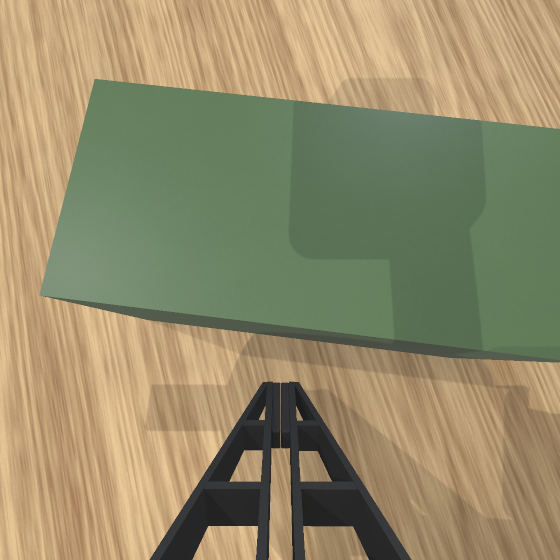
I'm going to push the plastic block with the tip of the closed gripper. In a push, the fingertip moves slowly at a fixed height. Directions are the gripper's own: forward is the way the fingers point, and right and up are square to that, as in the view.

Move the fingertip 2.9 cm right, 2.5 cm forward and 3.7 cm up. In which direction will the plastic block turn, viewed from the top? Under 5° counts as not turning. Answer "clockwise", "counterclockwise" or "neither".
counterclockwise
